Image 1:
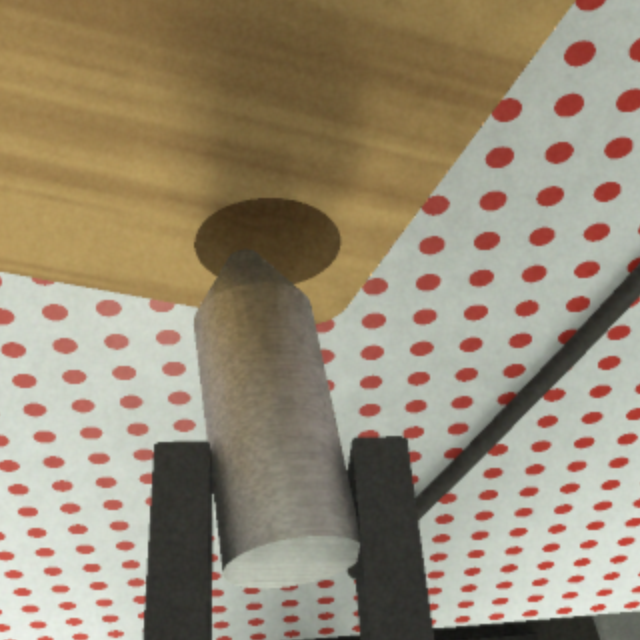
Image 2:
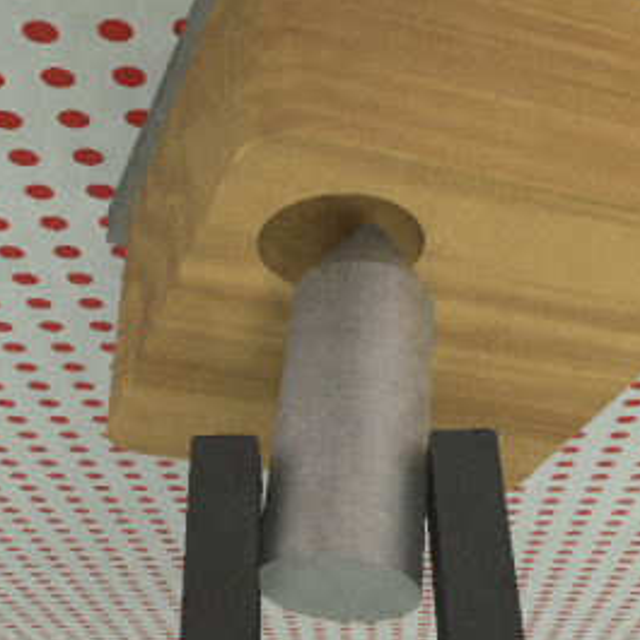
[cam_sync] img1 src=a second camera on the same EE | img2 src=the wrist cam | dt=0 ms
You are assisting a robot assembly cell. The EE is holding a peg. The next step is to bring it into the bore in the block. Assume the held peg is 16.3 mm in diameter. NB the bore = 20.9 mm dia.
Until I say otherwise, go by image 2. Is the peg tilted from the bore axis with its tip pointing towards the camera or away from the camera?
away
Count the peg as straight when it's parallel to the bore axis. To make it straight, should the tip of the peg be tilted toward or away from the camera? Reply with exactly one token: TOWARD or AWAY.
TOWARD
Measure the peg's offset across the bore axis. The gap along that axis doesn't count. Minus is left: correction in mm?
-3.6 mm
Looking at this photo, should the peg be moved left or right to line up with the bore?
It should be moved left.
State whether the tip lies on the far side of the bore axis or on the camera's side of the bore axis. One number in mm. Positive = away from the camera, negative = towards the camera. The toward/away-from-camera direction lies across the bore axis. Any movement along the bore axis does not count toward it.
-2.3
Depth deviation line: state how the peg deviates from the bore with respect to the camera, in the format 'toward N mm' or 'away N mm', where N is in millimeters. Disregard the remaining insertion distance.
toward 2.3 mm
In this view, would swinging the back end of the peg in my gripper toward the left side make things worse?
Yes
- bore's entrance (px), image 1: (267, 245)
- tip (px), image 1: (243, 258)
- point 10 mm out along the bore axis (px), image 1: (269, 304)
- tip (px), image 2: (370, 235)
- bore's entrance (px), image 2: (340, 245)
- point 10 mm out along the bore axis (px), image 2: (343, 314)
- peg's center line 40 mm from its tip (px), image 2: (340, 558)
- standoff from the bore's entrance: 0.4 mm
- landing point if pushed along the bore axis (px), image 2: (369, 232)
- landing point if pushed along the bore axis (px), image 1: (243, 256)
